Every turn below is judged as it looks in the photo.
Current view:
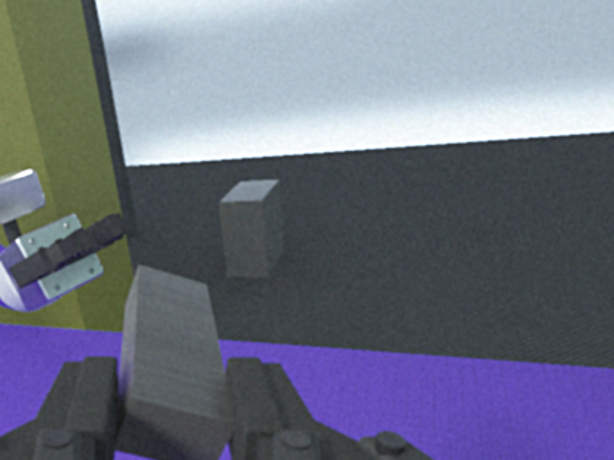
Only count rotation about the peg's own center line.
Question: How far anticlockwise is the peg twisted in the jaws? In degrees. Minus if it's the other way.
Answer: -18
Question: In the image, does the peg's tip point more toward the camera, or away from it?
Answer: Away
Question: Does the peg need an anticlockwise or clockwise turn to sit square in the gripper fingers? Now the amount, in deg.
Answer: Anticlockwise, 18°
